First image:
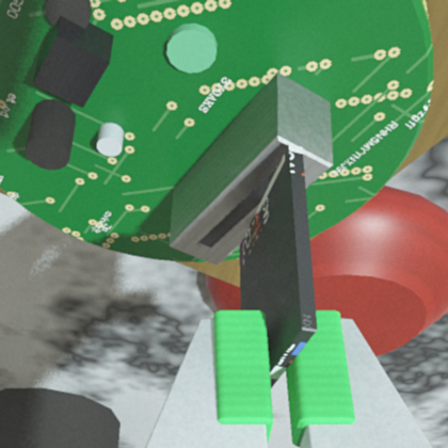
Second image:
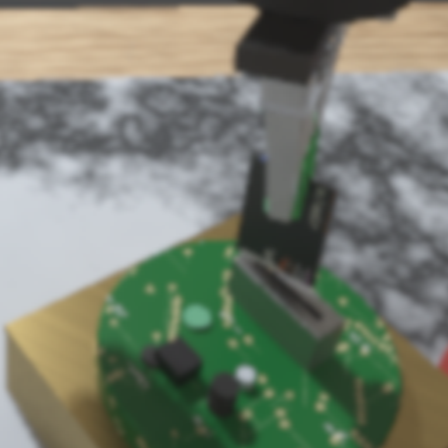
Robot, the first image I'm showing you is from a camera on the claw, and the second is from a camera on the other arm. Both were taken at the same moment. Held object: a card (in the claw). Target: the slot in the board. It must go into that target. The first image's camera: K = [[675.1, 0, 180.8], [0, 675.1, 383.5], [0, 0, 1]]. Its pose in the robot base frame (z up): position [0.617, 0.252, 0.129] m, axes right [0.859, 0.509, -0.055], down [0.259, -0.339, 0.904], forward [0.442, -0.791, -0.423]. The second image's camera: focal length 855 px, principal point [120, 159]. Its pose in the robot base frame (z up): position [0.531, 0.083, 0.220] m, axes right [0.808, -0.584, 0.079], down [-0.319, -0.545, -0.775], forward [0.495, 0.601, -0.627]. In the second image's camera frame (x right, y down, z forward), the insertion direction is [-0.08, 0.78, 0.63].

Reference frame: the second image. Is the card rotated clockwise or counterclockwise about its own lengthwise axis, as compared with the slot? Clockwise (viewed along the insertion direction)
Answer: counterclockwise
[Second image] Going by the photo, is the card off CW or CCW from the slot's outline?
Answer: It's off 17° CCW.
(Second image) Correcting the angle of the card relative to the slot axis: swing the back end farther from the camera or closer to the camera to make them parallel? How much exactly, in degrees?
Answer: 2° closer
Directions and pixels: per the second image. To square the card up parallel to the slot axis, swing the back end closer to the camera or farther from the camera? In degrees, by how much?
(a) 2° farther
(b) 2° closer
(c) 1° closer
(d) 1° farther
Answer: b
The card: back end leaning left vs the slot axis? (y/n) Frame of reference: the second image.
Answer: yes
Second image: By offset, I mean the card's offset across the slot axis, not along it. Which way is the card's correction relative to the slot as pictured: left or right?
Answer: Right
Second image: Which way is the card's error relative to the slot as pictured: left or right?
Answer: Left
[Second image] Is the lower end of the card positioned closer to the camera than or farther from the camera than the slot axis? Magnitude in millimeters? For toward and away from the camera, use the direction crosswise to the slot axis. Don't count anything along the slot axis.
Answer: 3.9 mm farther
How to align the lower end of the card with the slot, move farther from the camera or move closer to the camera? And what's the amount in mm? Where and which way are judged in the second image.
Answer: 3.9 mm closer
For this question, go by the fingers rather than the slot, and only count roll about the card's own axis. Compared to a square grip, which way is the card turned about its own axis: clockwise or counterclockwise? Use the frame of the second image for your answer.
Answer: clockwise
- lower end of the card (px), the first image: [267, 200]
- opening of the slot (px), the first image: [243, 210]
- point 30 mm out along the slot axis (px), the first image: [240, 367]
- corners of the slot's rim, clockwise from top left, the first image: [198, 244], [282, 164], [296, 171], [211, 249]
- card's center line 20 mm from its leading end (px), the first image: [272, 302]
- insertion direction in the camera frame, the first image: [0.05, -0.90, 0.42]
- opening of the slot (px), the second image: [288, 288]
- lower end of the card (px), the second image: [274, 267]
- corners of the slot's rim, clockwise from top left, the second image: [253, 261], [260, 257], [325, 316], [318, 320]
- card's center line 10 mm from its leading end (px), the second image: [280, 239]
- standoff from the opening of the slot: 2.1 mm
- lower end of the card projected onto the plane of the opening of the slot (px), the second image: [272, 272]
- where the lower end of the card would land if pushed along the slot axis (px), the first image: [267, 190]
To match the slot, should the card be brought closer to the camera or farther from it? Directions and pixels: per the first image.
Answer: Farther
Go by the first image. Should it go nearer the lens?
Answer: No
